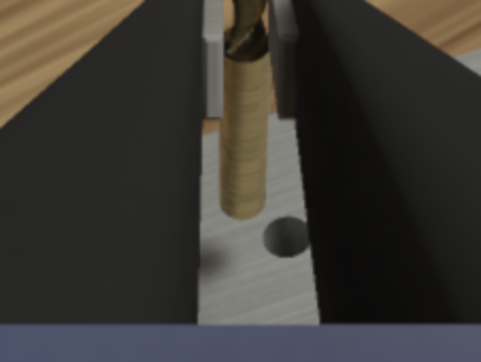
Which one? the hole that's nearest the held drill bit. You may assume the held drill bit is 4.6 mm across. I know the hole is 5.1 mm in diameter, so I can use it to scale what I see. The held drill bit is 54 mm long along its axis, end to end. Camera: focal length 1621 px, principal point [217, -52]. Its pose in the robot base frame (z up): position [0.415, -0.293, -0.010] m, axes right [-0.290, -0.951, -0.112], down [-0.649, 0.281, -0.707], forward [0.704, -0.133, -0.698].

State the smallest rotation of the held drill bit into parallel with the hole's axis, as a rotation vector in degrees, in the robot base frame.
[-6, 3, 0]
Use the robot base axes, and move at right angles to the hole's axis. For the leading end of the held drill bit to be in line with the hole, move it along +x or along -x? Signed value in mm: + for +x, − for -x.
0.7
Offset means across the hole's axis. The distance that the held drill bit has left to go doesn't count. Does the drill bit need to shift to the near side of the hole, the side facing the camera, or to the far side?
far
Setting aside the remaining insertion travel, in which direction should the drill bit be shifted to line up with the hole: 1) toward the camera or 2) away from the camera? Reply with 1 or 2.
2
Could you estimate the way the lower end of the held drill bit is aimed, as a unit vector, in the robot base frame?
[0.06, 0.10, -0.99]
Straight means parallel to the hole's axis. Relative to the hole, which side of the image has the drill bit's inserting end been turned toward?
Left
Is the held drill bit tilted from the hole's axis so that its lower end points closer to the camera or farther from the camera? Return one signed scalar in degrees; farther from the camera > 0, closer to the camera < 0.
2
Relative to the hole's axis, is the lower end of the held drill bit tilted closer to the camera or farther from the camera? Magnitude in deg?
farther, 2°
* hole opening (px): [287, 237]
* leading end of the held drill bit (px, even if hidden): [241, 203]
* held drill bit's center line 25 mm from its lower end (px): [245, 35]
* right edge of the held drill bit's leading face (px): [260, 201]
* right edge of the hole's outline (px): [311, 233]
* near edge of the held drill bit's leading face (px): [243, 218]
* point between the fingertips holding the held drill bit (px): [245, 9]
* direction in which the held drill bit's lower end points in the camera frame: [0.00, 0.69, 0.72]
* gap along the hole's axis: 8.8 mm
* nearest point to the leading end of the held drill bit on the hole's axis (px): [279, 184]
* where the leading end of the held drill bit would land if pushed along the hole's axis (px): [250, 255]
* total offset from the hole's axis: 4.2 mm
